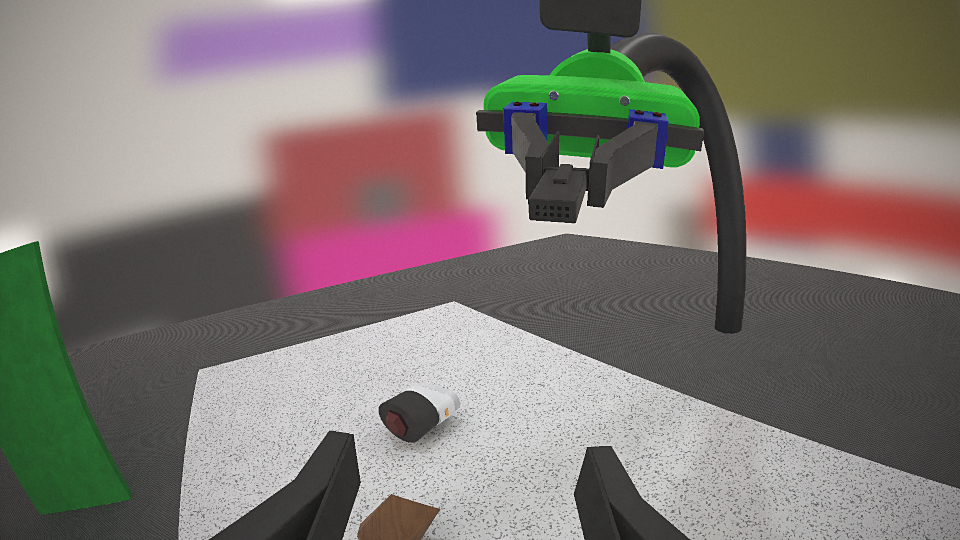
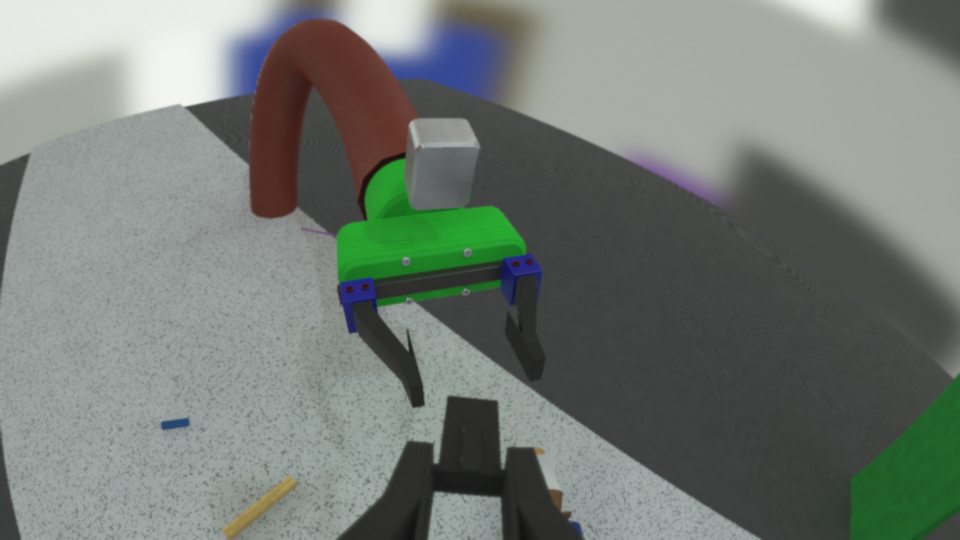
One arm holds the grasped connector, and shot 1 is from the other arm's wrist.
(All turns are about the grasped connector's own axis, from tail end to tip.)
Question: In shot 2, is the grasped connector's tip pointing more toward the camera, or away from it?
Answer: away

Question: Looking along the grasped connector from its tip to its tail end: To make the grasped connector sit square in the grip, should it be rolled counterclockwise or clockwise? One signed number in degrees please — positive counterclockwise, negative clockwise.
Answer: -3.1
